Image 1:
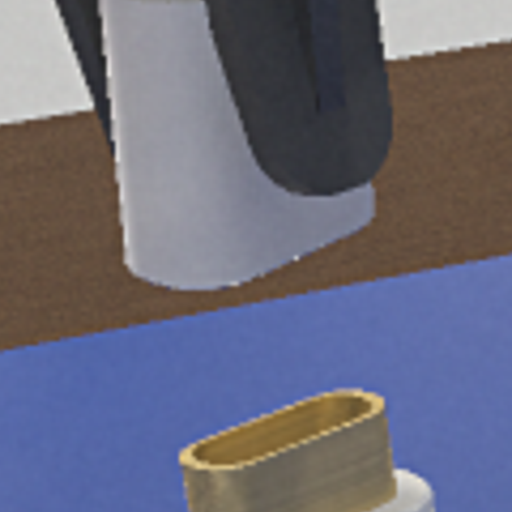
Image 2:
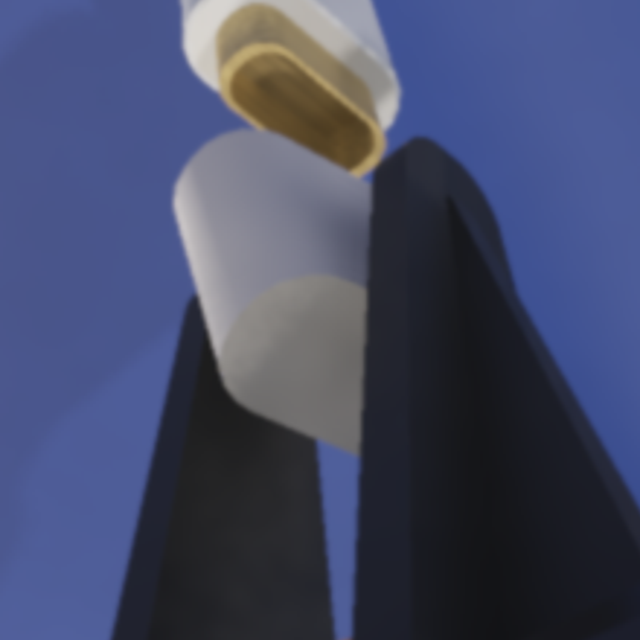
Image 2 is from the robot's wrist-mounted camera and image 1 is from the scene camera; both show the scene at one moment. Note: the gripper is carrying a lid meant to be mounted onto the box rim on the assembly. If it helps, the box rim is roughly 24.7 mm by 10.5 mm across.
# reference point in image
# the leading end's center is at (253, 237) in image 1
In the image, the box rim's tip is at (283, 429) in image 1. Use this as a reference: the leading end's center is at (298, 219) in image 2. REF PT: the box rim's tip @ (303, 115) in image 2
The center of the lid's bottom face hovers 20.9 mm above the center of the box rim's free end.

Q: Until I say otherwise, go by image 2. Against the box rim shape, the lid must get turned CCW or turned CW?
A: CW

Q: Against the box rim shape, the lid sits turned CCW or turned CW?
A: CCW

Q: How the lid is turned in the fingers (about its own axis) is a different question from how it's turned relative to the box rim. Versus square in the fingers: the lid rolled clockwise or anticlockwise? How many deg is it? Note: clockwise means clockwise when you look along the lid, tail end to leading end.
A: anticlockwise, 9°

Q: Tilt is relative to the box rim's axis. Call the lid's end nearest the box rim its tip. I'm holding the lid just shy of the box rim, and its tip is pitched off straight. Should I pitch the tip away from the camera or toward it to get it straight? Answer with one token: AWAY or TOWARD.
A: TOWARD

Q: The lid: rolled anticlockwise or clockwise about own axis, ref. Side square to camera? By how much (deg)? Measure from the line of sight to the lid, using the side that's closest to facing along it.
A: anticlockwise, 34°

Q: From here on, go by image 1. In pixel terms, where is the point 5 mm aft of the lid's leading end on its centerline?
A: (250, 193)

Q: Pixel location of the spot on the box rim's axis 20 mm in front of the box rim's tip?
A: (255, 252)

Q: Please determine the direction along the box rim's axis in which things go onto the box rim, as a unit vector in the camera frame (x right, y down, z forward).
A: [0.10, 0.91, 0.41]

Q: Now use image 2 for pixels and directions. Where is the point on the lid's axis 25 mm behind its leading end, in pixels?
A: (356, 348)

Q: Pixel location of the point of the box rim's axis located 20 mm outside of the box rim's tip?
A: (323, 209)

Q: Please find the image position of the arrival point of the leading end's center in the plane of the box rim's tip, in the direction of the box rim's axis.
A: (281, 120)

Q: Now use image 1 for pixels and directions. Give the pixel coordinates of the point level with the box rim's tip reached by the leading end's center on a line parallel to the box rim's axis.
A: (282, 419)

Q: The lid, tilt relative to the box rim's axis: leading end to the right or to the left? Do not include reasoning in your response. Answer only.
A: left

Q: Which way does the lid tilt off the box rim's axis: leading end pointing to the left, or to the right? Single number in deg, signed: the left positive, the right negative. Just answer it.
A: 5
